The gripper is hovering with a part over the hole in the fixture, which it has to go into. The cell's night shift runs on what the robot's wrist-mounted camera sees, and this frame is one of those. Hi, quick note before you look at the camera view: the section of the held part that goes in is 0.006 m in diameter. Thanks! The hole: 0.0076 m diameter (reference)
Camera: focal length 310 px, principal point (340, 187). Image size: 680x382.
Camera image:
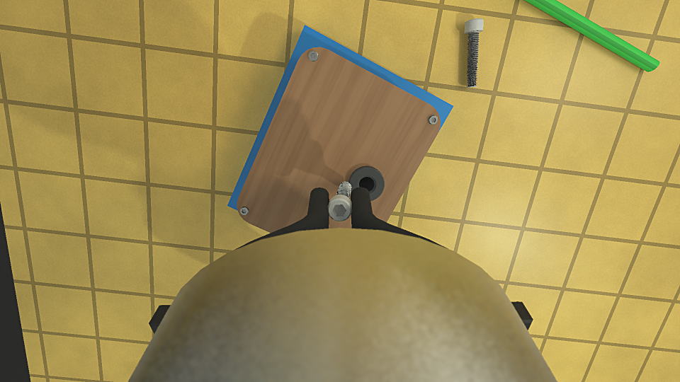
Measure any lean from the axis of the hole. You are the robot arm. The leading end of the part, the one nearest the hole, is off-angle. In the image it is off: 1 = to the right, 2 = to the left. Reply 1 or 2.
1
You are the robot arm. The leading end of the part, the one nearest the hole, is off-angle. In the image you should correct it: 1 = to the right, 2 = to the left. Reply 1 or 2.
2
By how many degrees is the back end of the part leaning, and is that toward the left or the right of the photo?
5°, toward the left.
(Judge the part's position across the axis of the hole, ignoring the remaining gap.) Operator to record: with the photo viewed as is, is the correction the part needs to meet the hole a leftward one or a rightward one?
Rightward
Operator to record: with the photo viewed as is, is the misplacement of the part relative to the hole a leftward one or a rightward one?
Leftward
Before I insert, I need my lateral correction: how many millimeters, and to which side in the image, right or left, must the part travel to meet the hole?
10 mm, right
